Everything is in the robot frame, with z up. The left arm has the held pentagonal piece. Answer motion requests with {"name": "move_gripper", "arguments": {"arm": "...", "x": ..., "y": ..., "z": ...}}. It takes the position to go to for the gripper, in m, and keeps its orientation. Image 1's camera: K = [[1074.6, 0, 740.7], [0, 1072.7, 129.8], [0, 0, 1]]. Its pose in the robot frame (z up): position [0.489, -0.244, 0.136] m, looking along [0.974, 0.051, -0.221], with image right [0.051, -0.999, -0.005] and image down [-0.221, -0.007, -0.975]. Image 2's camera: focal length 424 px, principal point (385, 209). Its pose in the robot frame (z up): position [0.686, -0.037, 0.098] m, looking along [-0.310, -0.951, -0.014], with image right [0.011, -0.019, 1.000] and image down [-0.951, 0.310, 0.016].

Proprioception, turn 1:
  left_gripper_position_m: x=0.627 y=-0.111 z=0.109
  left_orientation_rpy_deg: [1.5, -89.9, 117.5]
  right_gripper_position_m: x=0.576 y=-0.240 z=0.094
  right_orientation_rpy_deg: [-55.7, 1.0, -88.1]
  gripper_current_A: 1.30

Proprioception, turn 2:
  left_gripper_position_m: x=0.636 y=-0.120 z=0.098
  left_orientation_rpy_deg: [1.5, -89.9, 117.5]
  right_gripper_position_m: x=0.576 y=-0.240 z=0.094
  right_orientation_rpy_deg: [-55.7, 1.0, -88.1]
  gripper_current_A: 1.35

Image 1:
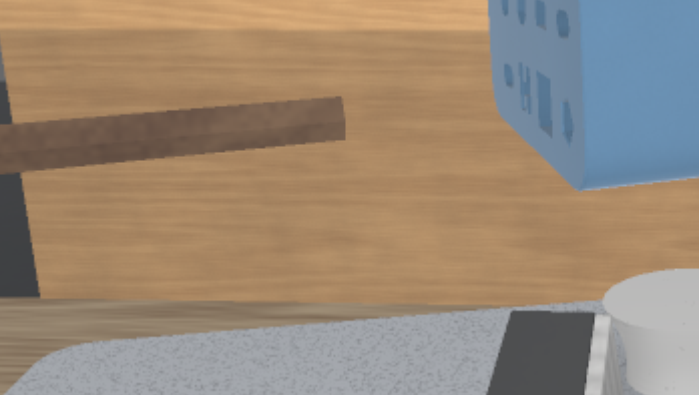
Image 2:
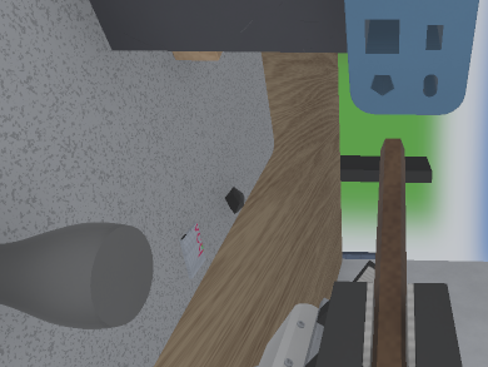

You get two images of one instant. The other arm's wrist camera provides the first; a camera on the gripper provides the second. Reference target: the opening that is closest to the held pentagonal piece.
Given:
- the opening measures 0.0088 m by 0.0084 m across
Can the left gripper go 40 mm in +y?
{"name": "move_gripper", "arguments": {"arm": "left", "x": 0.636, "y": -0.080, "z": 0.098}}

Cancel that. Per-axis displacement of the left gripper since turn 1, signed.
x=0.009 y=-0.009 z=-0.011
